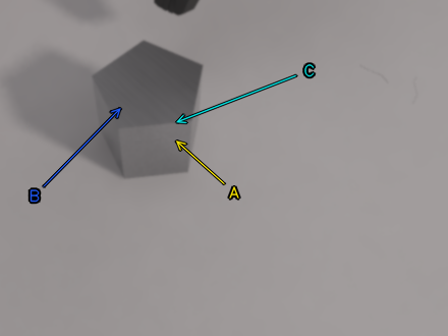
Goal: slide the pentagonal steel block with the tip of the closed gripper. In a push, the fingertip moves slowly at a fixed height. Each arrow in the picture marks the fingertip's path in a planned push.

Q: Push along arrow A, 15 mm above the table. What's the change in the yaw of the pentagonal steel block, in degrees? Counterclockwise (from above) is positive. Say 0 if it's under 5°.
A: 0
